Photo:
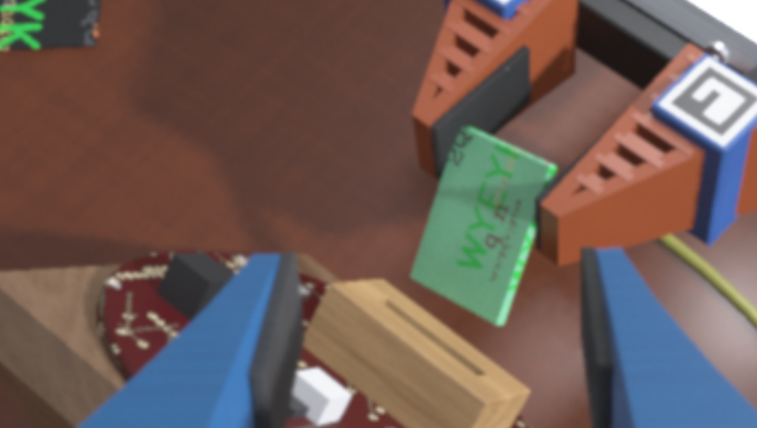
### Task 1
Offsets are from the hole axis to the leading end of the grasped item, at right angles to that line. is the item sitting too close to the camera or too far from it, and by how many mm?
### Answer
too far from the camera, 11 mm
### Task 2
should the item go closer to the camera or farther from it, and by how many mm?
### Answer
closer to the camera, 11 mm
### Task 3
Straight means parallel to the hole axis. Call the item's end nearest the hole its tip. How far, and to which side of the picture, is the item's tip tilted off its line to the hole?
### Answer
10° to the right
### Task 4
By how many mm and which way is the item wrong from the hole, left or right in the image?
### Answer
1 mm right
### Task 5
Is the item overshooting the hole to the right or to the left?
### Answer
right
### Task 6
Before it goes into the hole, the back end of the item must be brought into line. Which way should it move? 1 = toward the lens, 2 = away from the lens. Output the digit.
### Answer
1
